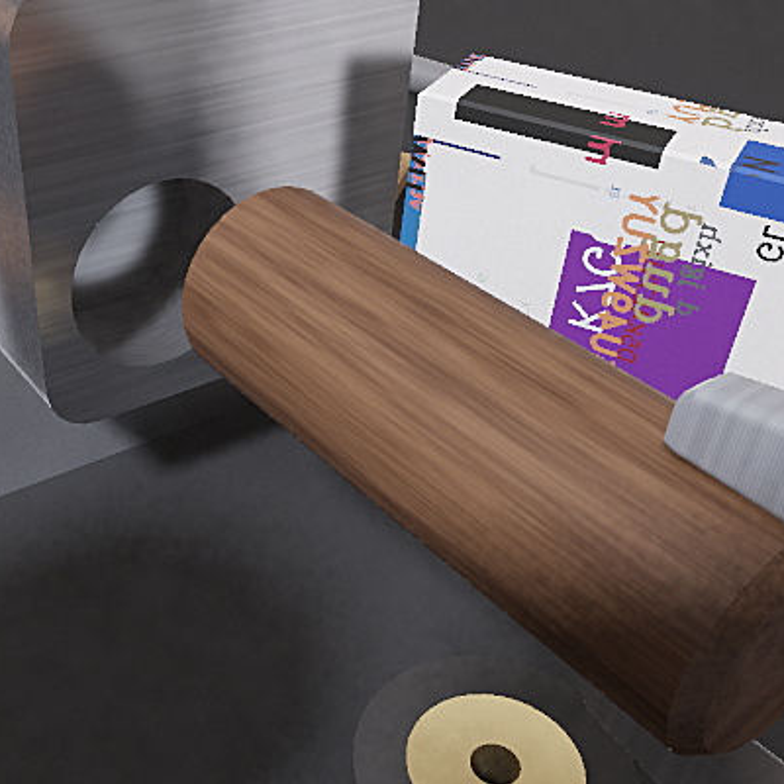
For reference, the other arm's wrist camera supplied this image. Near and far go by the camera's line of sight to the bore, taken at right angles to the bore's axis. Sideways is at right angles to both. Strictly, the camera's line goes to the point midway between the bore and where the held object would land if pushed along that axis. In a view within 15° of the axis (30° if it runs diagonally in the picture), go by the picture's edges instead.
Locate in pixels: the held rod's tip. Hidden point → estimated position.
(259, 278)
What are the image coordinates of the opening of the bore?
(163, 276)
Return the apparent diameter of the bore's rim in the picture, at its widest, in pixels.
204 px
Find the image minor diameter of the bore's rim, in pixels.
156 px
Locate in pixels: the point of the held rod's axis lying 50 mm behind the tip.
(536, 472)
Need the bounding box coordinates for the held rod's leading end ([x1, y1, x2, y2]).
[187, 197, 326, 353]
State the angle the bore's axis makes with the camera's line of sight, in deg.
41°
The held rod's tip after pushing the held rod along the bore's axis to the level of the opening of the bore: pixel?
(158, 198)
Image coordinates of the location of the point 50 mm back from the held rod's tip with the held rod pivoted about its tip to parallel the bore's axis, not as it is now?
(532, 492)
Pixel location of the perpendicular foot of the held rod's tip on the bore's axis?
(259, 359)
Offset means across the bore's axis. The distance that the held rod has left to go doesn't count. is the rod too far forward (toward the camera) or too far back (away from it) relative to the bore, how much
too far forward, 9.9 mm
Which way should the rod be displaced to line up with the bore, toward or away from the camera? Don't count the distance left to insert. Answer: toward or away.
away
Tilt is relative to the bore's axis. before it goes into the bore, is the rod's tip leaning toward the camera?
no
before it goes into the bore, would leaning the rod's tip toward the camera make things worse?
no
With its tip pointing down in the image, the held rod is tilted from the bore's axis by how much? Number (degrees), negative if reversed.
+2
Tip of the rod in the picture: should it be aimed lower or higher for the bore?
higher
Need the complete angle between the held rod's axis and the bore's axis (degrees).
3°
